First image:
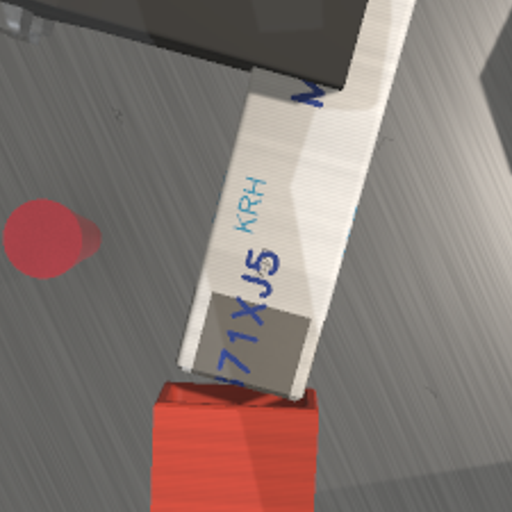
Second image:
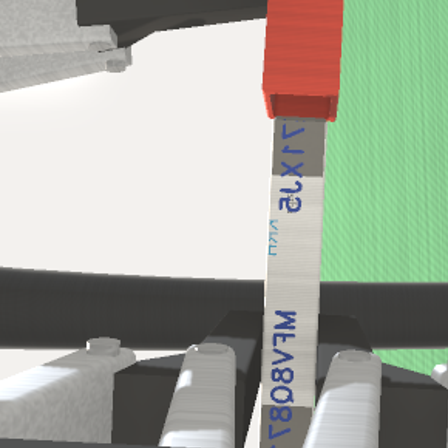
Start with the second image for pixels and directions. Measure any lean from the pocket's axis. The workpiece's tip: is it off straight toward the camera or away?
Toward, by 12.5°.
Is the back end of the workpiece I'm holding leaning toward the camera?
No.
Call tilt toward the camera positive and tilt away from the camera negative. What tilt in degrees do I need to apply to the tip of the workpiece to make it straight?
-12.5°
